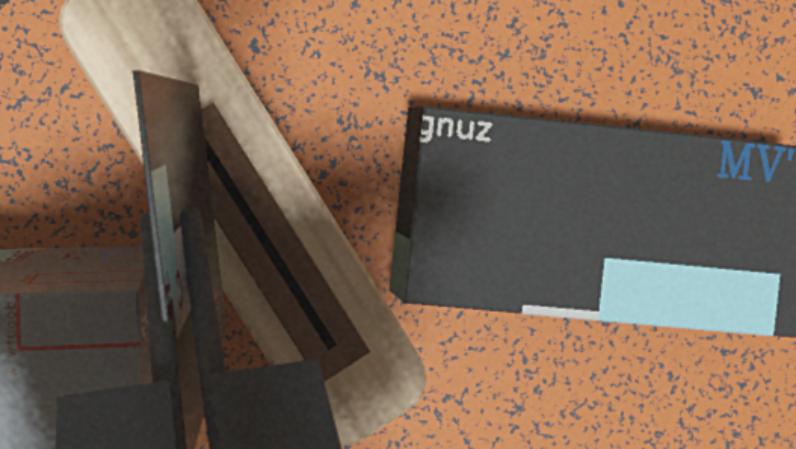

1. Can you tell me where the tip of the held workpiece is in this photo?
(210, 205)
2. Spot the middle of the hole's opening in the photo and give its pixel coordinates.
(267, 244)
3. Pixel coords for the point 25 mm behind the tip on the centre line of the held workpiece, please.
(200, 219)
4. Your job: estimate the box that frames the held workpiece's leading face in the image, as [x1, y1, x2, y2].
[195, 91, 226, 319]
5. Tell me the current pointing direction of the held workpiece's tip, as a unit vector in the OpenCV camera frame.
[0.02, -0.04, 1.00]
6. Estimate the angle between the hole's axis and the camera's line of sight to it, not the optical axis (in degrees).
9
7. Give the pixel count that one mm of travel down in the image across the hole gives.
4.5
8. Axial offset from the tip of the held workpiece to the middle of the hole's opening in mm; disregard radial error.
Can't tell exactly from nearly end-on: roughly 0 to 10 mm. A side view would settle it.
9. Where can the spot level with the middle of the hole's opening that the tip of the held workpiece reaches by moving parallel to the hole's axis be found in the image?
(210, 205)
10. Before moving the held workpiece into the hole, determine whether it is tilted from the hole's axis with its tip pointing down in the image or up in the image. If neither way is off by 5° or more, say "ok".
ok
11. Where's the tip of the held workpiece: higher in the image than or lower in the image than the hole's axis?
higher
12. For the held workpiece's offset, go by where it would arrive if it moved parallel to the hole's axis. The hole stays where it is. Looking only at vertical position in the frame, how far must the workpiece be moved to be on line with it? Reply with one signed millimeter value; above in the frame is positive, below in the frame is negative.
-9 mm
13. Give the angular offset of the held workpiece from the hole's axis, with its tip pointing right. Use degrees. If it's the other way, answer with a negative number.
5
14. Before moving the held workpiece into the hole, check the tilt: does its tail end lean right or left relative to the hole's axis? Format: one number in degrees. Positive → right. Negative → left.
-5
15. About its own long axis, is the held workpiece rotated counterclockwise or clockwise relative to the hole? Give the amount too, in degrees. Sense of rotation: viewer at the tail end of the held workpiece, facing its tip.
26° clockwise
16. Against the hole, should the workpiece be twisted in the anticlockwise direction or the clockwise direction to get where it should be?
anticlockwise
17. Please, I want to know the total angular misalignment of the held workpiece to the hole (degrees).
5
